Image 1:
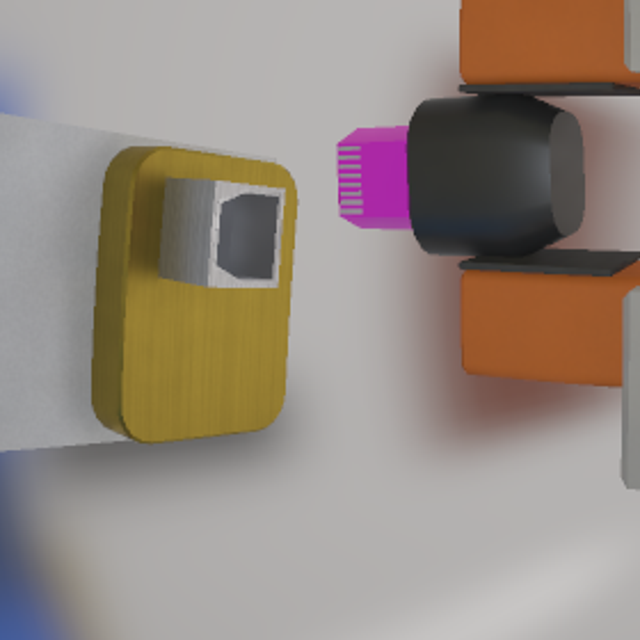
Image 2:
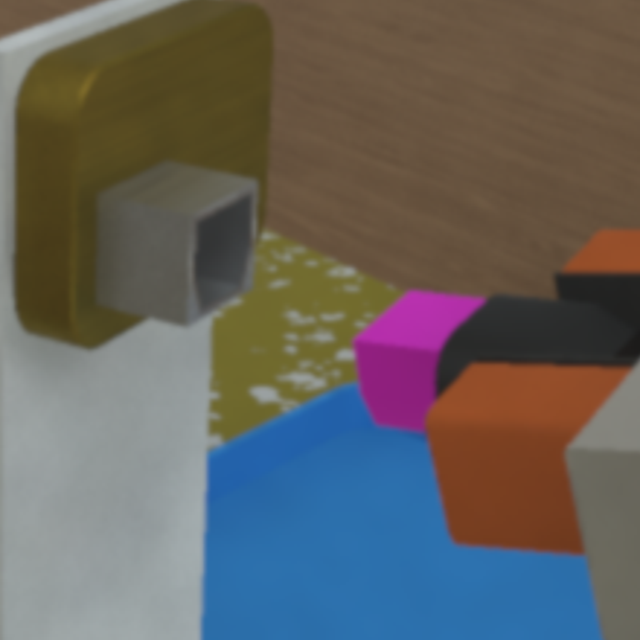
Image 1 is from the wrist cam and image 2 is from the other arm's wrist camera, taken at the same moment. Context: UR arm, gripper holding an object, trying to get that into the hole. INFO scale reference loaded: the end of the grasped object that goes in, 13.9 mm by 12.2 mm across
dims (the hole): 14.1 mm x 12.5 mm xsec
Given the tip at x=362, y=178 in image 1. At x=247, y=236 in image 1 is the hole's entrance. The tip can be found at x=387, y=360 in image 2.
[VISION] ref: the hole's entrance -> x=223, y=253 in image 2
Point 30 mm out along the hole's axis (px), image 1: x=384, y=251
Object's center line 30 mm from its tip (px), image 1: x=562, y=173
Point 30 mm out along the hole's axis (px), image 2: x=435, y=303
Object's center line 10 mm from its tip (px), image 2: x=461, y=370
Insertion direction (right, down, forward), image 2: [-0.84, -0.20, 0.51]
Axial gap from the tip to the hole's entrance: 29 mm
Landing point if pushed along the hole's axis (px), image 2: x=181, y=308
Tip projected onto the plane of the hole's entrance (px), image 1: x=232, y=172
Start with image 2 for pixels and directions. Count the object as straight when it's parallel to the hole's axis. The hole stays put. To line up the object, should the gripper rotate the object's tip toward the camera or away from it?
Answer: Rotate the tip 7° toward the camera.
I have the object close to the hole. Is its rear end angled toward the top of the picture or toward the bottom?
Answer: Top
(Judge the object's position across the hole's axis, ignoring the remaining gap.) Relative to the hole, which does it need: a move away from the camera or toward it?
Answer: away
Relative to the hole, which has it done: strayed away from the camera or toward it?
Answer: toward
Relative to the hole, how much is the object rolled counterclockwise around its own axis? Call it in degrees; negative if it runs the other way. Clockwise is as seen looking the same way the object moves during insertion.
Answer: 8
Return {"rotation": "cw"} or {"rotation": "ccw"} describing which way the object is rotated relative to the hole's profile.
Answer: {"rotation": "ccw"}
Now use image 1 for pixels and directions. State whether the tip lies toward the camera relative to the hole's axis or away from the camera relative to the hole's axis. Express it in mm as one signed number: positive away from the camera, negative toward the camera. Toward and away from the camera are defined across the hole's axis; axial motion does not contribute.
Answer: -4
